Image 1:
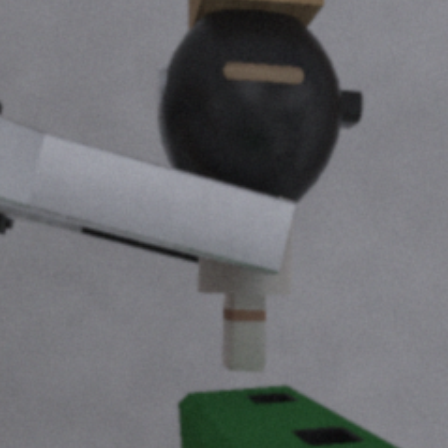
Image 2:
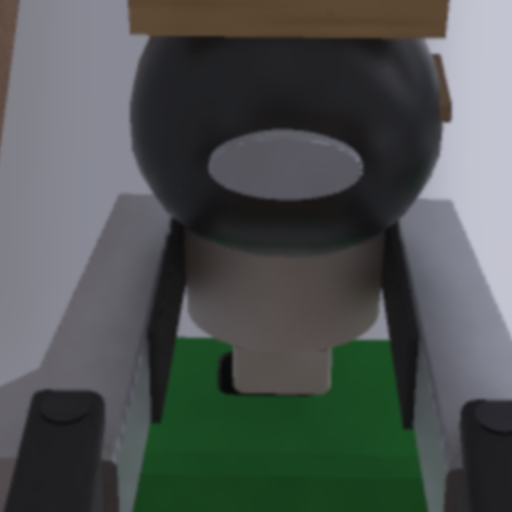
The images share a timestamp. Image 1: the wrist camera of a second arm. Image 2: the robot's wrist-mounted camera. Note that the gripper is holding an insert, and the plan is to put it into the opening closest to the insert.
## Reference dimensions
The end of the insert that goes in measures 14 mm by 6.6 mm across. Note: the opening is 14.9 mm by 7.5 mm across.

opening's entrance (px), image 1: (271,398)
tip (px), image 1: (242,368)
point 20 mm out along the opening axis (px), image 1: (265,294)
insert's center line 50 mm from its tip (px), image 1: (248,99)
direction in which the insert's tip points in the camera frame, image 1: [-0.03, 1.00, 0.08]
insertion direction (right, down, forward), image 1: [0.05, 0.99, 0.11]
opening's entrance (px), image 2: (268,373)
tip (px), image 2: (282,377)
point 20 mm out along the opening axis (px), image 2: (269,285)
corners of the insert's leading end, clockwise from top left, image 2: (237,360), (326,362), (327,394), (235,392)
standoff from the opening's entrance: 6.3 mm
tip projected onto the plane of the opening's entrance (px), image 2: (281,403)
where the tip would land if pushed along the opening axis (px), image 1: (244,401)
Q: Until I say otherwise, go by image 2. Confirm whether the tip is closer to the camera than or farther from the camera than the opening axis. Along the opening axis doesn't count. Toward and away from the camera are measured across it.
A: closer
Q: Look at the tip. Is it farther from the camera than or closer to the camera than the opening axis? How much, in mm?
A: closer, 5.5 mm
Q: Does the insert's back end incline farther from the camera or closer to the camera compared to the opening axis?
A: farther
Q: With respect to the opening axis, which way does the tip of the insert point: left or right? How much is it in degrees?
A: right, 0.4°
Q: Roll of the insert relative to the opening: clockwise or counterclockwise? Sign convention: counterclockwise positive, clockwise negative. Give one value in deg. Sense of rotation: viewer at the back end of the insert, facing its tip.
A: -0.9
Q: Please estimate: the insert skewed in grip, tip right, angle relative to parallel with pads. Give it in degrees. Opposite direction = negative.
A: -0.1
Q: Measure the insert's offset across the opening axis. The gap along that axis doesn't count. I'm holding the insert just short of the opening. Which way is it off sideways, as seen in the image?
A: Right.
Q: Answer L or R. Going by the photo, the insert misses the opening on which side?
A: R
